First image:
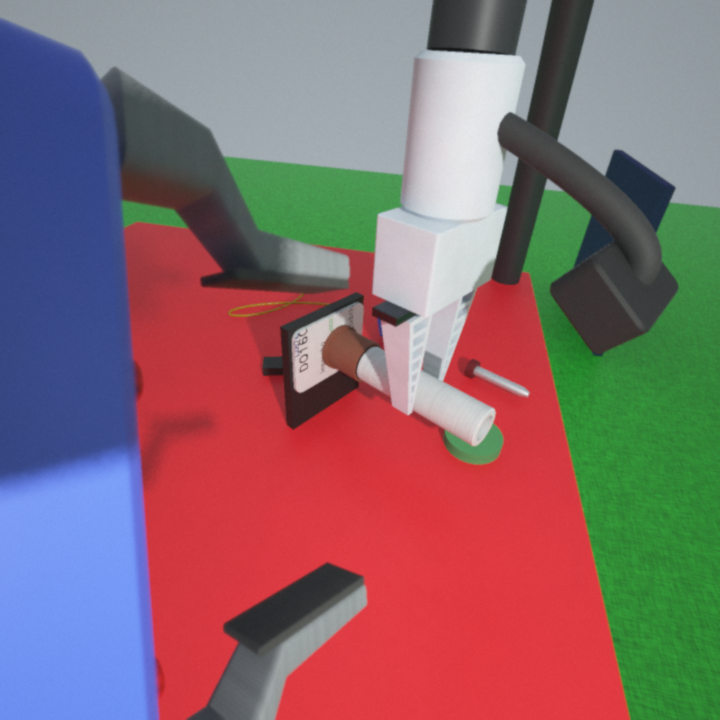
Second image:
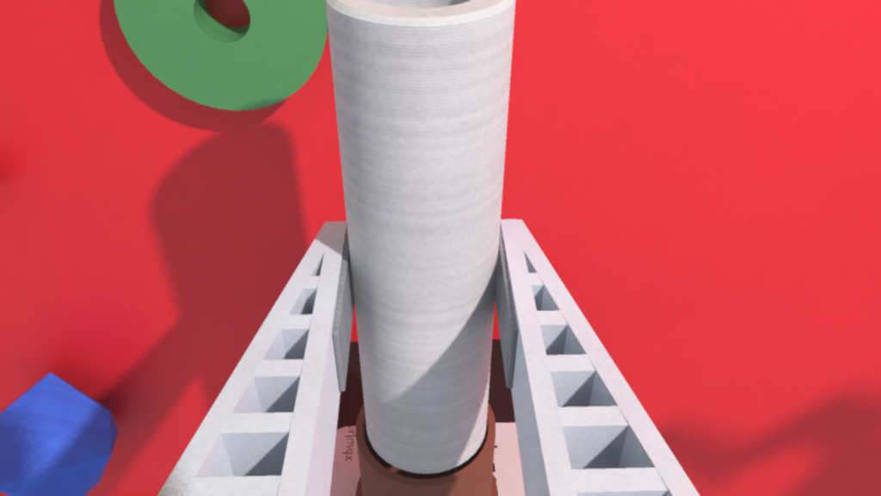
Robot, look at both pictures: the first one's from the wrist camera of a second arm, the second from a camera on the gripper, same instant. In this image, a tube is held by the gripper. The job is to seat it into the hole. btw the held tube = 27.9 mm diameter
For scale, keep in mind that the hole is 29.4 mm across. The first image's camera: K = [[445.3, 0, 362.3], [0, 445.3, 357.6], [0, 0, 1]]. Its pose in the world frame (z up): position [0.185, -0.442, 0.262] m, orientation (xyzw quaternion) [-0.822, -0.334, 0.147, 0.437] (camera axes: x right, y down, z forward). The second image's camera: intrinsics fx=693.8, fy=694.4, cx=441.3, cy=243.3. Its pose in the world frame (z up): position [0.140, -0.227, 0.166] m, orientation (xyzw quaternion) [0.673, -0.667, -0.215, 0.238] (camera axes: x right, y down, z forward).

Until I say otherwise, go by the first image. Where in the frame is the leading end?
(369, 363)
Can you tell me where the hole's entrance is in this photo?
(368, 362)
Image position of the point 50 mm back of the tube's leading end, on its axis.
(422, 393)
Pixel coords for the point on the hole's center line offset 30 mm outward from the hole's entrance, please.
(399, 379)
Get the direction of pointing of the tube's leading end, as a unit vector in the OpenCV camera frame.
[-0.74, -0.42, 0.53]
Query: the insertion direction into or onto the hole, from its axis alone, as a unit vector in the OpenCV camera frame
[-0.74, -0.41, 0.53]
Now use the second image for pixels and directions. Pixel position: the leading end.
(426, 421)
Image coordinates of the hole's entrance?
(425, 424)
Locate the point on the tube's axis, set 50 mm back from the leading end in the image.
(424, 253)
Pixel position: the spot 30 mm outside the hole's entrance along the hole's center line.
(424, 332)
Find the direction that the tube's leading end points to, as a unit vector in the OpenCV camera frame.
[0.00, 0.79, 0.61]
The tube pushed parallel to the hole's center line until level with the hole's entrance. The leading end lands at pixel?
(426, 424)
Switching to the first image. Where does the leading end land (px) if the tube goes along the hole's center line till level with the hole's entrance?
(368, 362)
